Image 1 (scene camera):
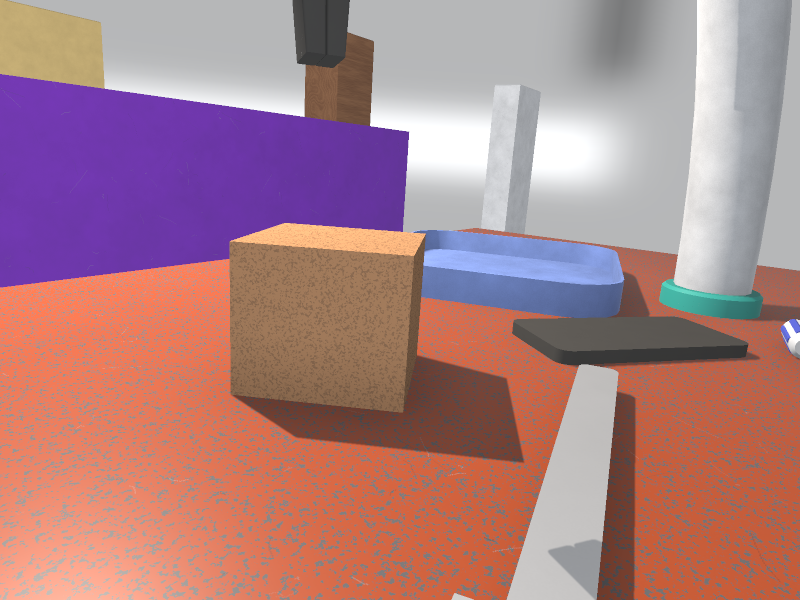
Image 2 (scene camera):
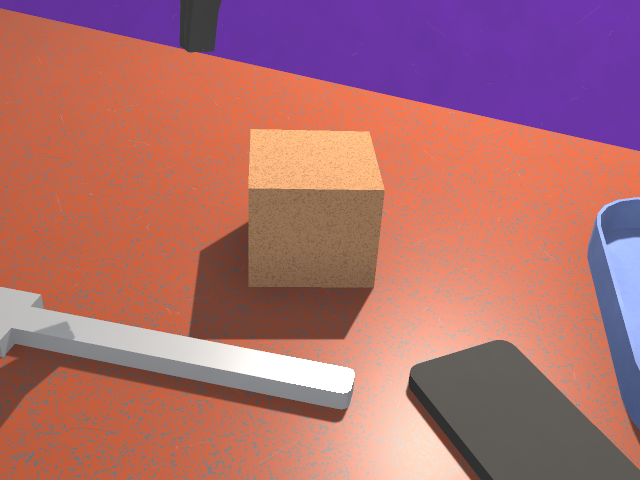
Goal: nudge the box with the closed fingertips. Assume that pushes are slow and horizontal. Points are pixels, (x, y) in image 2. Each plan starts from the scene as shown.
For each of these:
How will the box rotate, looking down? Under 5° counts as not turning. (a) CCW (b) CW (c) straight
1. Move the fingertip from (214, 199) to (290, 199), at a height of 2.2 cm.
b
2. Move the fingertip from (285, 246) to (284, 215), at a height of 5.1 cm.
b
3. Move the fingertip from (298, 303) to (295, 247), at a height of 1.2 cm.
b
